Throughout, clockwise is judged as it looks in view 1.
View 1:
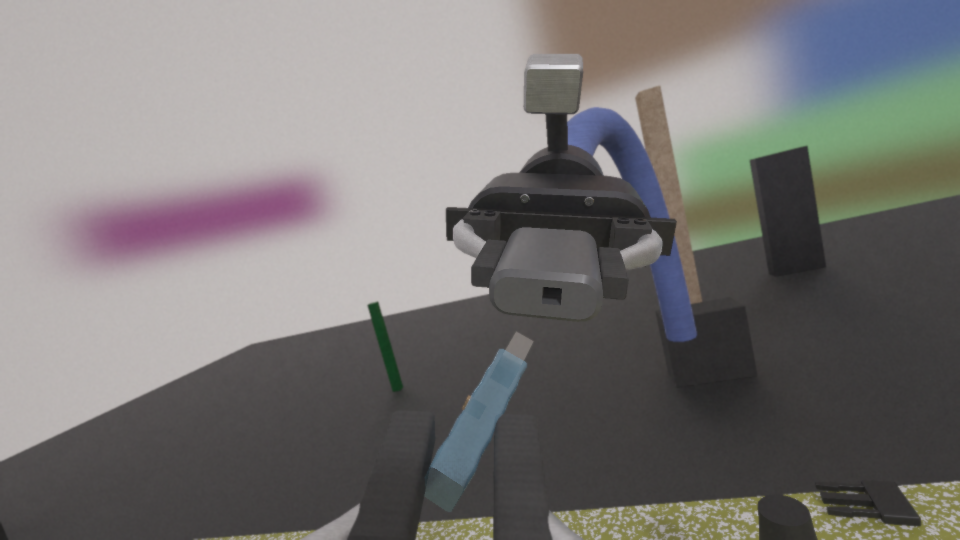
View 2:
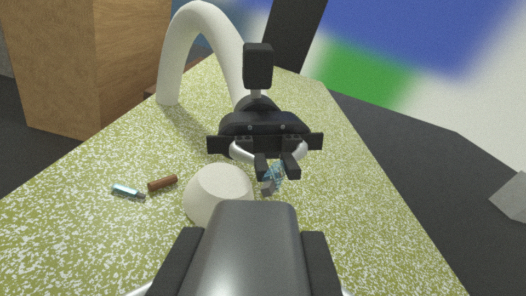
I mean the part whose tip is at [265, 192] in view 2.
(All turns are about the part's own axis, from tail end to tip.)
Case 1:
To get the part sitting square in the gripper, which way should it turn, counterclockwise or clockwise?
counterclockwise
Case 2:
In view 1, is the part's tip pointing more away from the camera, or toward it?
away
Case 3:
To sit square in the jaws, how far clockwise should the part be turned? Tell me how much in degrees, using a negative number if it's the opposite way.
-19
